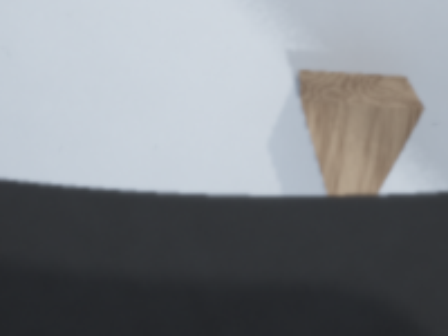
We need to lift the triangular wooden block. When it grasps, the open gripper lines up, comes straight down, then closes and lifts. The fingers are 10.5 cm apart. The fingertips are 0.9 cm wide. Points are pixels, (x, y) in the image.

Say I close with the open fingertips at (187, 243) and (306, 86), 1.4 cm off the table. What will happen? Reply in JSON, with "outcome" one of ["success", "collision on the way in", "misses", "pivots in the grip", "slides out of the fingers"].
{"outcome": "collision on the way in"}
